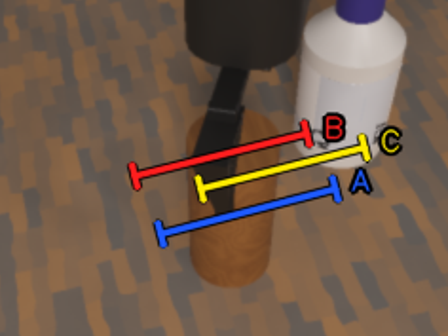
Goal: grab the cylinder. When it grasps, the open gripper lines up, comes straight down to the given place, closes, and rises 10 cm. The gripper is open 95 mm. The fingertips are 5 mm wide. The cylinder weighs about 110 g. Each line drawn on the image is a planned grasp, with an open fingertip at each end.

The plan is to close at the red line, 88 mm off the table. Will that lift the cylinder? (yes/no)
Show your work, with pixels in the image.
Open fingertips: (134, 176) and (306, 133)
Way in: clear.
The fingers overlap it by 11 mm from their tips.
Width at the pads: 48 mm
Once gripped, the pads press on it head-on.
Weight: about 110 g
Center of mass: (231, 202), 4 mm horizontally from the middle of where it's gripped
The pads can hold that.
Answer: yes
